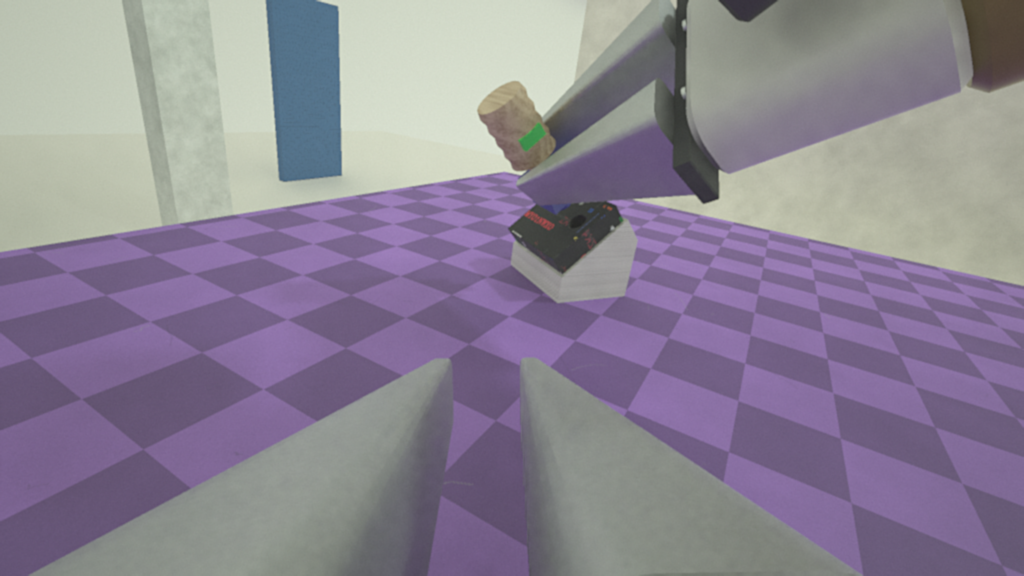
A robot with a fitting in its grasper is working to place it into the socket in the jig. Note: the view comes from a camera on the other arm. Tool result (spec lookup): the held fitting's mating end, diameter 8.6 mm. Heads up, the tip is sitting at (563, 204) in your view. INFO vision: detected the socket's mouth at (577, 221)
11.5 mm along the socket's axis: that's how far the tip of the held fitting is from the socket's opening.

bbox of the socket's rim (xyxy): [568, 214, 586, 228]
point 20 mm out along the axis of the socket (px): (560, 191)
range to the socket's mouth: 24.2 cm
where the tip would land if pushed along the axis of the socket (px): (573, 221)
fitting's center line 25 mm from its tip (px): (540, 166)

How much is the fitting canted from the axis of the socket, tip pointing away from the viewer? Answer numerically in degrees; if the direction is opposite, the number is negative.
2

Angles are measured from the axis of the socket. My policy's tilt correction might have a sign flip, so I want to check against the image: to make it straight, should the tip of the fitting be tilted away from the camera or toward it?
The tip should be tilted toward the camera.
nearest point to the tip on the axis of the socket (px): (567, 204)

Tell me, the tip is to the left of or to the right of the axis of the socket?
left

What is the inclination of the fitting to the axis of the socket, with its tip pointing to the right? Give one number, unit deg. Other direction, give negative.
1
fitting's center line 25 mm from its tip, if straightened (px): (541, 164)
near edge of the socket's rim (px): (579, 226)
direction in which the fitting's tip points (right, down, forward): [0.51, 0.60, 0.62]

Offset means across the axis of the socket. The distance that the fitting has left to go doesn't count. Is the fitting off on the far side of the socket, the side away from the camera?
Yes

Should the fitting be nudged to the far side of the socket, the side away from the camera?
No
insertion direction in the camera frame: [0.49, 0.64, 0.59]
